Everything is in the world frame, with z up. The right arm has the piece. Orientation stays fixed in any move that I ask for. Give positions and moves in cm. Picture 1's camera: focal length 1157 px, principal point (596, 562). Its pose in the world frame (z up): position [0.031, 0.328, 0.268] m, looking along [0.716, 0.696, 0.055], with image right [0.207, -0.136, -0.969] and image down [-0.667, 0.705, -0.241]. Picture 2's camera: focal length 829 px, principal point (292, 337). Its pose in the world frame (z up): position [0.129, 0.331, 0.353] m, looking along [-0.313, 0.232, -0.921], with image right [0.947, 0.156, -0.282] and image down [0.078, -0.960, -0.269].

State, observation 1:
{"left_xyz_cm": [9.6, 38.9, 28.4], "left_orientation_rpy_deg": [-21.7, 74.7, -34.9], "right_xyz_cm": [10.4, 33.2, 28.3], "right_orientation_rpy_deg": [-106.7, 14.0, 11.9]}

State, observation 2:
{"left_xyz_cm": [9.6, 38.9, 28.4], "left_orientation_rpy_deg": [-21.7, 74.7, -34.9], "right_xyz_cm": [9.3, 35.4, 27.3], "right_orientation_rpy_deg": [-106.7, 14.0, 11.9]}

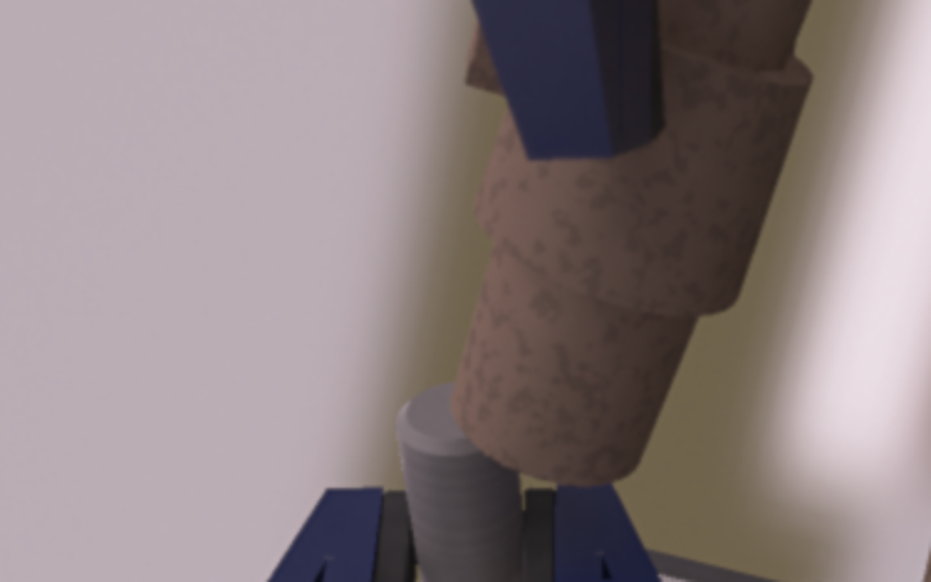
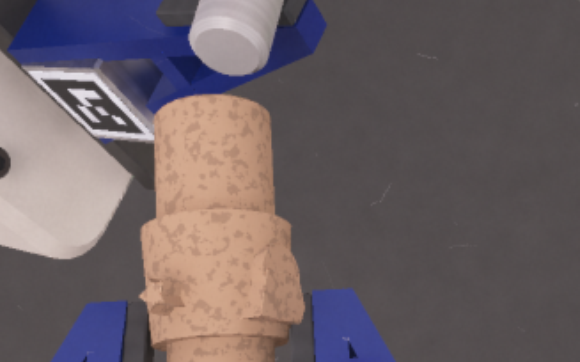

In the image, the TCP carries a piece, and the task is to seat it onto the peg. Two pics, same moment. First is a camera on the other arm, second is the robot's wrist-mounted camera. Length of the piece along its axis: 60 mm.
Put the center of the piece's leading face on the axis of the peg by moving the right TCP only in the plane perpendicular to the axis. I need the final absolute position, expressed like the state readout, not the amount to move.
[9.7, 35.5, 28.0]
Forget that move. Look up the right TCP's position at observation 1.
[10.4, 33.2, 28.3]
